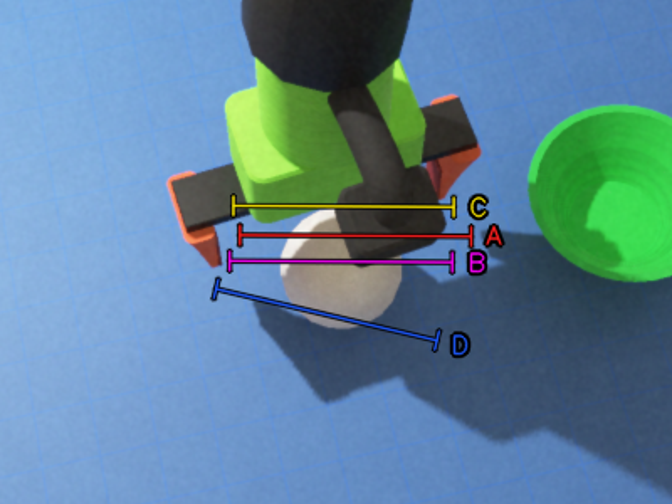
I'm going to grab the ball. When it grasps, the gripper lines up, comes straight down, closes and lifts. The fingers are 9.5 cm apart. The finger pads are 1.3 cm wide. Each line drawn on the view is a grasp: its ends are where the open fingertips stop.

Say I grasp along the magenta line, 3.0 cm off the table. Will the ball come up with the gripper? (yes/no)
yes
